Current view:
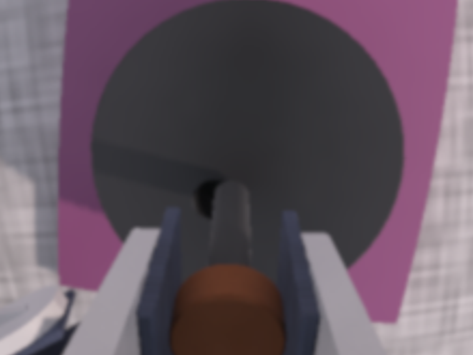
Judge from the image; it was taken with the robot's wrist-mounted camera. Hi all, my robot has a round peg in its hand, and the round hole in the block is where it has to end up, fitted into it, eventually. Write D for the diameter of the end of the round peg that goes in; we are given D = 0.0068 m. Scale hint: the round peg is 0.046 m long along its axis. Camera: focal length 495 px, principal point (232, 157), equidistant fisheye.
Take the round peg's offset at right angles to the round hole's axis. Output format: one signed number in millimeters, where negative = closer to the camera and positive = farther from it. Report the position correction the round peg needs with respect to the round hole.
2.6
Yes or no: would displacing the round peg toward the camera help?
No
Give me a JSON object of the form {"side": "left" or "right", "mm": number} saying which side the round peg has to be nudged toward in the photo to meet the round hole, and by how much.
{"side": "left", "mm": 3.3}
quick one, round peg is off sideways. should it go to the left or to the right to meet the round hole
to the left
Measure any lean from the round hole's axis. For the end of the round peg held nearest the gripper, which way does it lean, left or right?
right
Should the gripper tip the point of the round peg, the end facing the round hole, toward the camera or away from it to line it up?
Away from it
